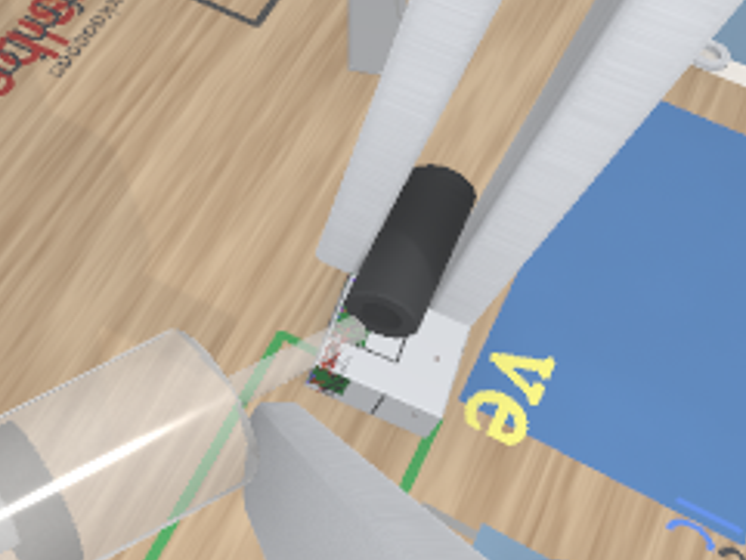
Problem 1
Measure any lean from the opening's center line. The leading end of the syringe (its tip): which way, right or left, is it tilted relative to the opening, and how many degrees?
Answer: Right, 32°
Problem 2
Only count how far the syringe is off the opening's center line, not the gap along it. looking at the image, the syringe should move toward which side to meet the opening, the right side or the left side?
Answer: the right side
